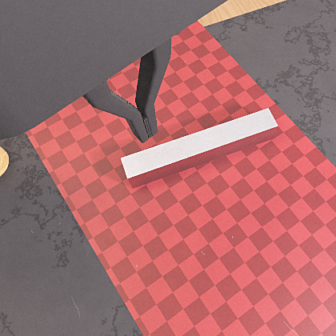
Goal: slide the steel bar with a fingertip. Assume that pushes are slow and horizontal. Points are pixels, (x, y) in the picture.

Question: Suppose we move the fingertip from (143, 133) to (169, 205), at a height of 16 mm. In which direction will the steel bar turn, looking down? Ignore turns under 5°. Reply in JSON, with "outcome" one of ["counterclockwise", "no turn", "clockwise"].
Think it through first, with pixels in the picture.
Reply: In the picture, it goes mostly down.
The center of mass is at (201, 147).
The push's line passes left of the center of mass.
Pushing down, left of the center of mass, turns it counterclockwise.
Answer: {"outcome": "counterclockwise"}
